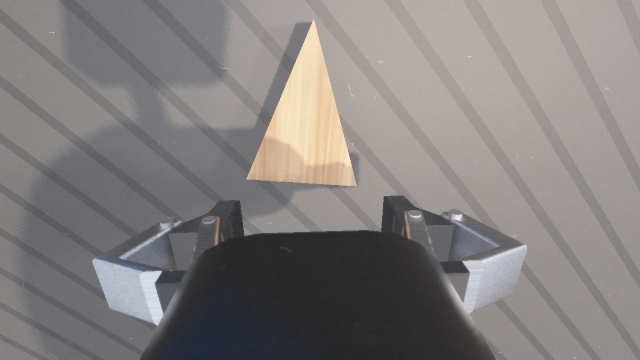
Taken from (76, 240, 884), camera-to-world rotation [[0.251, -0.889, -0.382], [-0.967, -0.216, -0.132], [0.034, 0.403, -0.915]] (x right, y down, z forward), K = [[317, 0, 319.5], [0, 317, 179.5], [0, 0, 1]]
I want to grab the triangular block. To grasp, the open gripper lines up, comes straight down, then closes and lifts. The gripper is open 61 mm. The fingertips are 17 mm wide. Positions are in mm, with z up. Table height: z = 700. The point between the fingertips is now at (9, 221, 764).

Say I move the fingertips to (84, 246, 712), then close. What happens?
It's held firmly, and lifts cleanly.

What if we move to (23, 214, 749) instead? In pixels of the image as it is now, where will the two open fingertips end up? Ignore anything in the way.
(268, 178) and (399, 175)

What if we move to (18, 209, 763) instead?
(273, 203) and (414, 199)

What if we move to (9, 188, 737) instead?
(314, 203) and (429, 200)

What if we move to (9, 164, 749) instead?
(362, 225) and (482, 221)
